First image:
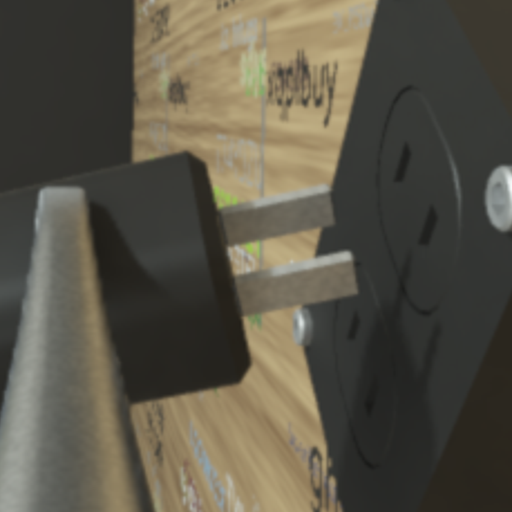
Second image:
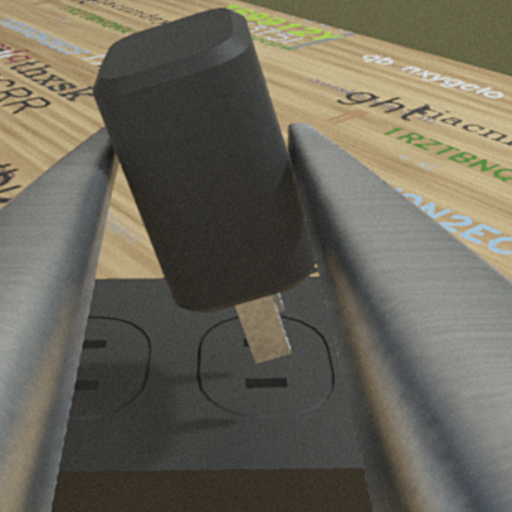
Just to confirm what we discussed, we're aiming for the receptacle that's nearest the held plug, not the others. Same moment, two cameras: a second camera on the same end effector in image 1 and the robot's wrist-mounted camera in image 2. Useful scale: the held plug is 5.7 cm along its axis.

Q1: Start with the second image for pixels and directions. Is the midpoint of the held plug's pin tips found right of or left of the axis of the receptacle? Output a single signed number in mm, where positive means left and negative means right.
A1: -1.2
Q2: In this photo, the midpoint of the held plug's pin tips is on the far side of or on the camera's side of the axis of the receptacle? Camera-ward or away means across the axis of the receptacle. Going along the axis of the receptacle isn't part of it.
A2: camera's side
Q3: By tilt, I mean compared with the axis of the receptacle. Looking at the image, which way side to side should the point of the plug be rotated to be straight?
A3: Left
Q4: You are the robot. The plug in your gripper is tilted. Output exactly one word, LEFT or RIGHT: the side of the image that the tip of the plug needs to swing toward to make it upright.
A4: LEFT
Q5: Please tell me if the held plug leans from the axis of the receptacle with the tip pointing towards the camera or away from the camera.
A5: away
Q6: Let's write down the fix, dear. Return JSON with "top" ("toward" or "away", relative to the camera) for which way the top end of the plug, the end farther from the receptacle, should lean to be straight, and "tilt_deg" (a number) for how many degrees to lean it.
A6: {"top": "away", "tilt_deg": 2}
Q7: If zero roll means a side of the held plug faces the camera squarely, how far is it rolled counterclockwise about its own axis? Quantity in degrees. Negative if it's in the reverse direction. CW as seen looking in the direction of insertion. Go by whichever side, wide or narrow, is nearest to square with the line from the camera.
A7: -7
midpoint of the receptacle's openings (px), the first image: [414, 198]
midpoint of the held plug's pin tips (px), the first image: [344, 236]
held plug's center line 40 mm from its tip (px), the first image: [48, 299]
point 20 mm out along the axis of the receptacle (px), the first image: [268, 197]
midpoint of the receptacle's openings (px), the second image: [264, 361]
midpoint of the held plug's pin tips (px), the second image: [271, 335]
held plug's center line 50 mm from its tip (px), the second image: [182, 81]
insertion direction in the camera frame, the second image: [0.01, 0.94, 0.35]
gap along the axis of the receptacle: 11.4 mm
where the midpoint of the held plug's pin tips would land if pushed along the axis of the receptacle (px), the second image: [270, 388]
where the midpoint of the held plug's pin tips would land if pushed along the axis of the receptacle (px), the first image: [432, 237]
